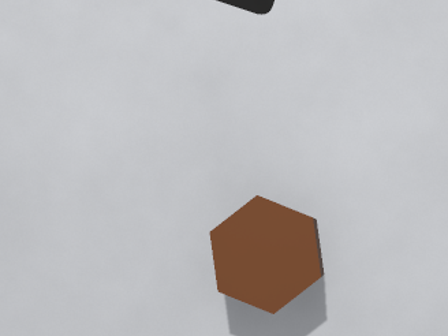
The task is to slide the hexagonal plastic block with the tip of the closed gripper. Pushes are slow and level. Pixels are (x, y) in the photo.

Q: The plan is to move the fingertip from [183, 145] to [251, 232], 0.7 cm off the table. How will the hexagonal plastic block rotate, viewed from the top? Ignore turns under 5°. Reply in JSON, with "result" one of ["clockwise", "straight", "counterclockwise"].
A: {"result": "straight"}
